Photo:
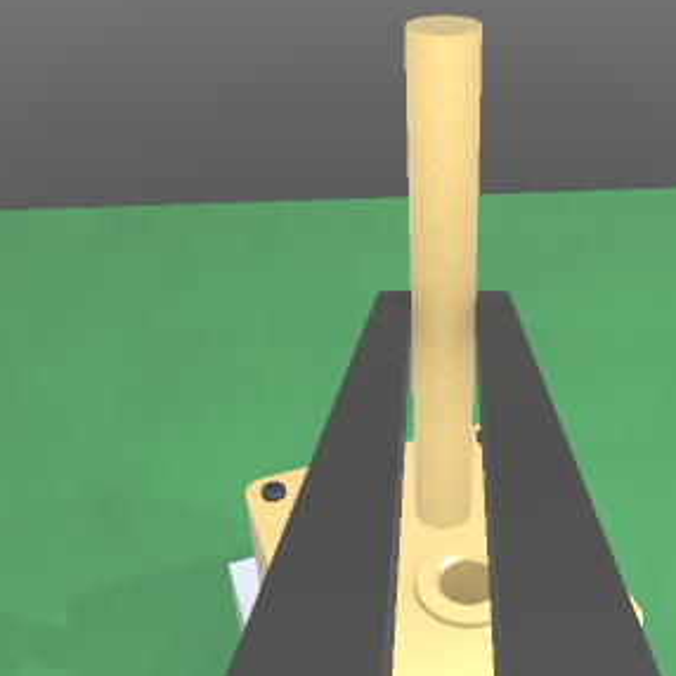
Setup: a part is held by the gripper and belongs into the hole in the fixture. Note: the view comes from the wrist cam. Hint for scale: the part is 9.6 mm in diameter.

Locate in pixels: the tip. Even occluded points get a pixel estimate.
[443, 509]
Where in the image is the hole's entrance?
[468, 578]
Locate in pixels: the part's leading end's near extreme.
[442, 529]
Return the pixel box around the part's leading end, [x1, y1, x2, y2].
[415, 490, 470, 529]
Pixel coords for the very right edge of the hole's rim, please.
[497, 578]
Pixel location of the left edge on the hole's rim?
[439, 577]
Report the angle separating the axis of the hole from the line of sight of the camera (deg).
42.7
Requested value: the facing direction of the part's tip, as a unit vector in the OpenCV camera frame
[0.00, 0.84, 0.55]
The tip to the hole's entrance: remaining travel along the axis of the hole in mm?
15.0 mm
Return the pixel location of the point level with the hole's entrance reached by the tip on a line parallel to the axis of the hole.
[443, 570]
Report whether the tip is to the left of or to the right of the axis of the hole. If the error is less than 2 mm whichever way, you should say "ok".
left
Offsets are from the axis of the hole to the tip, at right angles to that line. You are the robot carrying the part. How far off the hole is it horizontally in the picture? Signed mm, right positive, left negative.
-4.5 mm
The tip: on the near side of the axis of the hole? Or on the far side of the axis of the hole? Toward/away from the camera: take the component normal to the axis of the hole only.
far side
